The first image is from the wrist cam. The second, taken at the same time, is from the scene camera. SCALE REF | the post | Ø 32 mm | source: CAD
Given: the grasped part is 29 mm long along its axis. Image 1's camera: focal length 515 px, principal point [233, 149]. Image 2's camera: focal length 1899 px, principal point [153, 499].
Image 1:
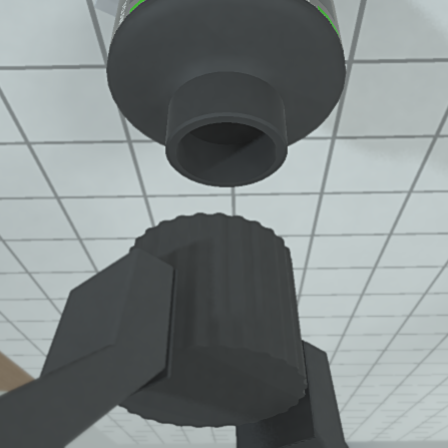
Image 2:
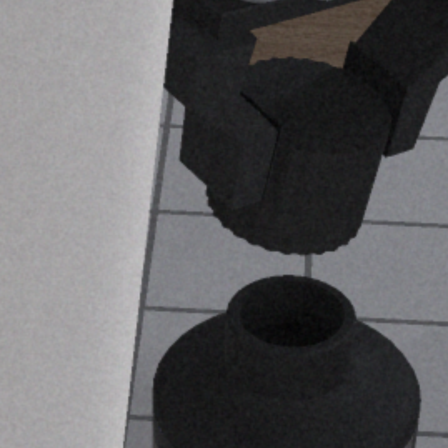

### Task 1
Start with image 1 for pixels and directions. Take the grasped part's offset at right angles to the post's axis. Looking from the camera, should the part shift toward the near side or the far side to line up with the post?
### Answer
Near side
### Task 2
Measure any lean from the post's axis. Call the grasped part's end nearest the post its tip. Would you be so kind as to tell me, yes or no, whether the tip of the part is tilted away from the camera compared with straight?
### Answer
Yes
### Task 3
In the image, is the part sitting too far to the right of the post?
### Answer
No
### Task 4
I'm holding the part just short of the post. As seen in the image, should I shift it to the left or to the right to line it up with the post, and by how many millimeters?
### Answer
To the right, 3.7 mm
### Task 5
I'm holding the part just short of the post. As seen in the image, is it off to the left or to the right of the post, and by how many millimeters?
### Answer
To the left, 3.7 mm
